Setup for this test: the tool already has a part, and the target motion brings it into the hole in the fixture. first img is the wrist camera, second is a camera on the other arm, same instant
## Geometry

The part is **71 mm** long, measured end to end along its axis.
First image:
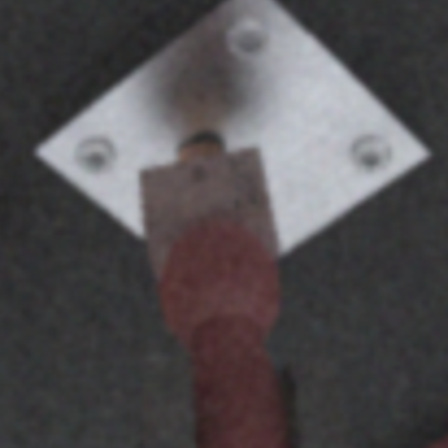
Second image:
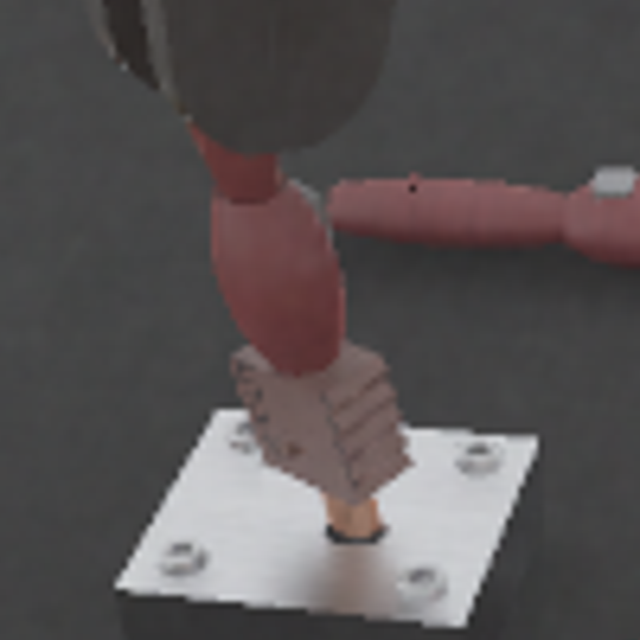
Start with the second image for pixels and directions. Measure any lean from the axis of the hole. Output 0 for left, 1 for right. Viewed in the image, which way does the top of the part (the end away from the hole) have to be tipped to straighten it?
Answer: 1
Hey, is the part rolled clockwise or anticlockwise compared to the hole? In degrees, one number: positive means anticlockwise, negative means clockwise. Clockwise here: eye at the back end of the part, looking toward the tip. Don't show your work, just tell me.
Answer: -32
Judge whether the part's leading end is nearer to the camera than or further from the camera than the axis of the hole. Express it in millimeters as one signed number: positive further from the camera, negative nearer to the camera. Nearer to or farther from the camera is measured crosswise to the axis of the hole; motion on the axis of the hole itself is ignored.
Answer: 0.2
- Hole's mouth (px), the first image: x=200, y=151
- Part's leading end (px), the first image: x=200, y=157
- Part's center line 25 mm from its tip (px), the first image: x=215, y=260
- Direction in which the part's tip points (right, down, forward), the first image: [0.00, -0.62, 0.79]
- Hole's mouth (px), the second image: x=355, y=530
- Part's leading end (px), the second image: x=356, y=522
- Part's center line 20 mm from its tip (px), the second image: x=307, y=365
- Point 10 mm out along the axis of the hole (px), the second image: x=346, y=450
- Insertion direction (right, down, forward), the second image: [0.02, 0.73, 0.68]
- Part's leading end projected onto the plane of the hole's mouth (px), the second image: x=356, y=529
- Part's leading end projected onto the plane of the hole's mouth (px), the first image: x=200, y=153
